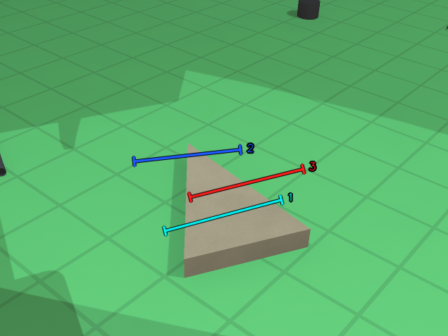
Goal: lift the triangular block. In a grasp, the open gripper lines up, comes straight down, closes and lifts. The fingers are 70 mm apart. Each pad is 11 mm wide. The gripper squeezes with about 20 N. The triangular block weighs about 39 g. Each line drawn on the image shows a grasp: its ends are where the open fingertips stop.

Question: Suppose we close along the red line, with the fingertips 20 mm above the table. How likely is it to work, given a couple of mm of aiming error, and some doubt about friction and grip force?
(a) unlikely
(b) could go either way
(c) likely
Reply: a
